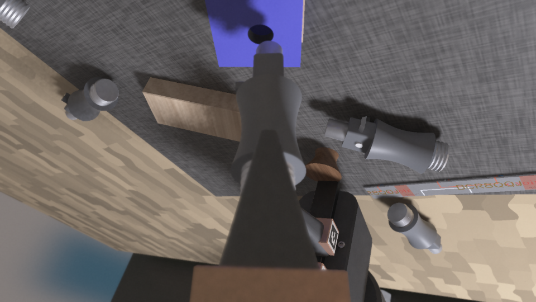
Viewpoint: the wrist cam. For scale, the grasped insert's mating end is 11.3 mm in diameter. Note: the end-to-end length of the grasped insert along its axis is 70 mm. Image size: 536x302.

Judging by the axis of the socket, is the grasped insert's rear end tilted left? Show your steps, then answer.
Leading end at (269, 51)
30 mm back along its center line: (268, 104)
If it were straight, that would be at (265, 108)
The difference has a component of 2.8 px right
At about 2.63 px/mm, that's 2.8 / 2.63 = 1.1 mm
Its rear end leans asin(1.1 / 30) = 2° that way, so its leading end points left
So: No
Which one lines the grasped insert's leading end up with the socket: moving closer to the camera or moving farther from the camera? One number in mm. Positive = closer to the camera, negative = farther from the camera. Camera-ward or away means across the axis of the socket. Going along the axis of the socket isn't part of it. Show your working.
Leading end at (269, 51), socket at (260, 34)
Gap along the axis ≈ 13.9 mm
Pushed straight in, it lands at (270, 28)
Its miss has a component of 7.6 px closer to the camera
Scale that way ≈ 1.74 px/mm
Offset = 7.6 / 1.74 = 4.4 mm
So: -4.4
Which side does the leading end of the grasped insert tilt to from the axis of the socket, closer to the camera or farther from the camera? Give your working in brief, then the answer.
Leading end at (269, 51)
30 mm back along its center line: (268, 104)
If it were straight, that would be at (265, 108)
The difference has a component of 4.1 px closer to the camera
At about 1.61 px/mm, that's 4.1 / 1.61 = 2.5 mm
Its rear end leans asin(2.5 / 30) = 5° that way, so its leading end points farther from the camera
So: Farther
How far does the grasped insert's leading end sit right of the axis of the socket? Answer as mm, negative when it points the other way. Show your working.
Leading end at (269, 51), socket at (260, 34)
Gap along the axis ≈ 13.9 mm
Pushed straight in, it lands at (270, 28)
Its miss has a component of 9.7 px right
Scale that way ≈ 2.25 px/mm
Offset = 9.7 / 2.25 = 4.3 mm
So: 4.3
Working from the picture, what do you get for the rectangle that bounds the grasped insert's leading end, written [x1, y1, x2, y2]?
[256, 40, 282, 60]
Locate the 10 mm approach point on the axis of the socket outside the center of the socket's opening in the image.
(259, 51)
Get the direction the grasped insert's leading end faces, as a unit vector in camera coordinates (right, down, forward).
[0.02, -0.82, 0.58]
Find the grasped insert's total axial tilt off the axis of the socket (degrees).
5
